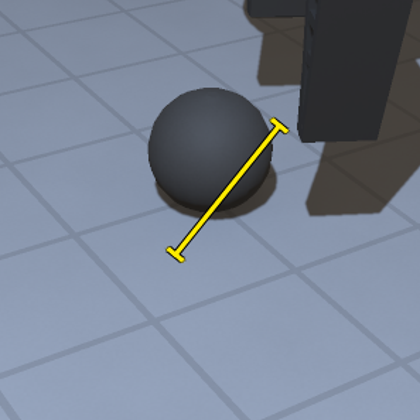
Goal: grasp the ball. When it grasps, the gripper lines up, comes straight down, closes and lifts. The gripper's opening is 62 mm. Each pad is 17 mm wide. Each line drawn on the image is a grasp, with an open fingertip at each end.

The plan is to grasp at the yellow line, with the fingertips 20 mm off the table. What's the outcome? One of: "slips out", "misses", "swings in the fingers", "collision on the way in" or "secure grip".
collision on the way in
